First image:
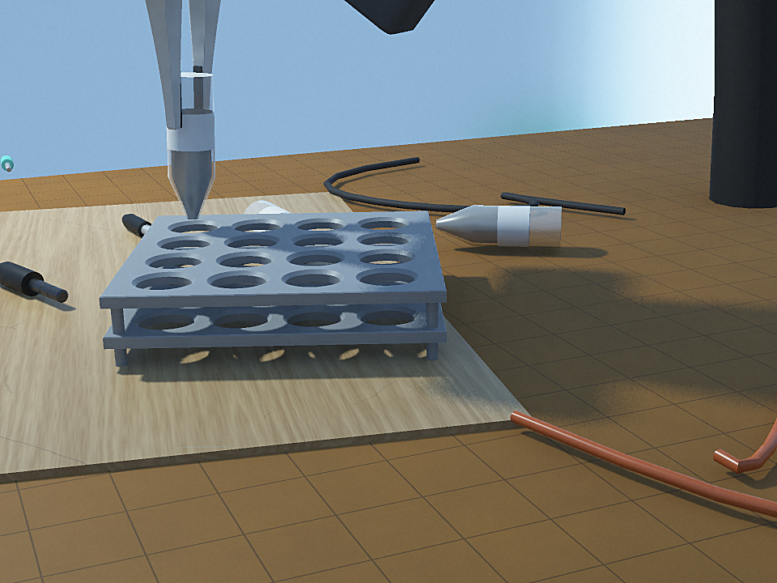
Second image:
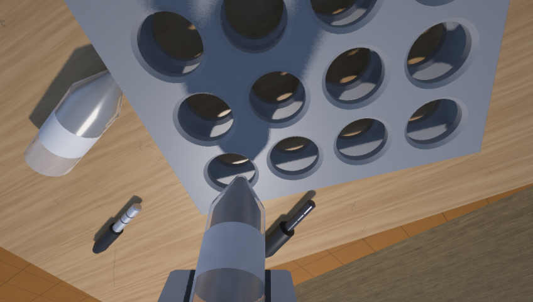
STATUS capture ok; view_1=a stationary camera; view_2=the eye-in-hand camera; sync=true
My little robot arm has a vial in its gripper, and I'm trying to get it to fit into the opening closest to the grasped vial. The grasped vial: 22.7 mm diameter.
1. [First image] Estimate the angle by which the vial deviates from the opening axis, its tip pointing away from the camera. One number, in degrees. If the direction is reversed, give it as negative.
-1
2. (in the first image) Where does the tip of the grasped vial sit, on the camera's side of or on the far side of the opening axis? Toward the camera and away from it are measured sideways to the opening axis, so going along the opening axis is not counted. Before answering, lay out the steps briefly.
The first image: tip at (192,218), opening at (194,226)
The second image: tip at (240,179), opening at (231,174)
Let g be the gap along the axis, d the offset away from the first image's camera, and s the offset to the right in the first image
s ≈ -0.6 mm
In the first image it looks 4.1 mm out along the axis: 0.97 g + 0.24 d = 4.1
In the second image it looks 4.5 mm across the axis (right is positive): -0.84 d - 0.55 s = 4.5
Solving: g = 5.5 mm, d = -5.0 mm
Answer: Camera's side
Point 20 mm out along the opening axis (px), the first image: (192,187)
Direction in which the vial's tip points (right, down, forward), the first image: [-0.02, 0.96, 0.27]
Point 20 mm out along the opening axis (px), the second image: (228,205)
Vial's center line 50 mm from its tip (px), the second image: (229,282)
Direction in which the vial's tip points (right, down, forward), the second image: [0.00, -0.58, 0.81]
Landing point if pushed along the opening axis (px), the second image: (241,171)
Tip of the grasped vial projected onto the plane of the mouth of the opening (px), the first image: (193,229)
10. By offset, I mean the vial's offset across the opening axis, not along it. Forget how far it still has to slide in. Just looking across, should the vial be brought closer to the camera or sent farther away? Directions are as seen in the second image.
farther away
